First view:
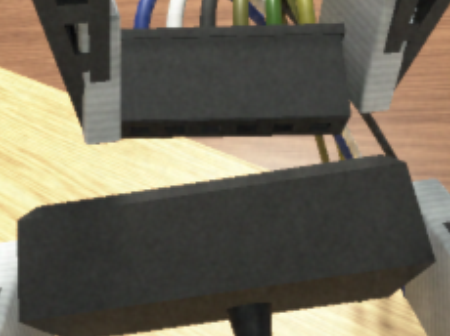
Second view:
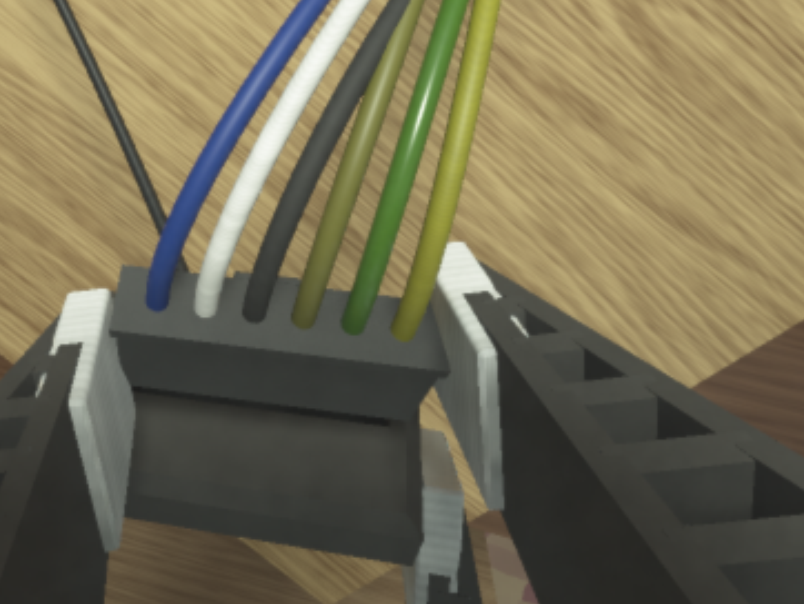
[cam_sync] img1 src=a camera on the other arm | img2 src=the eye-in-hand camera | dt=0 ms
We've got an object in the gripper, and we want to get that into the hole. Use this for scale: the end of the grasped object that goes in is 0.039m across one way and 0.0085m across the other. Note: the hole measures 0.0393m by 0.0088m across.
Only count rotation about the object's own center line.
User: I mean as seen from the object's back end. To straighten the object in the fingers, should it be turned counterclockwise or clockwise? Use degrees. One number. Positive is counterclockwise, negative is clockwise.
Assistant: 11
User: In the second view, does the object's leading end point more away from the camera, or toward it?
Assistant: Away
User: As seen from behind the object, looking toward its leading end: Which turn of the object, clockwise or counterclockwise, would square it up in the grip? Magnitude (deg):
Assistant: Counterclockwise, 11°
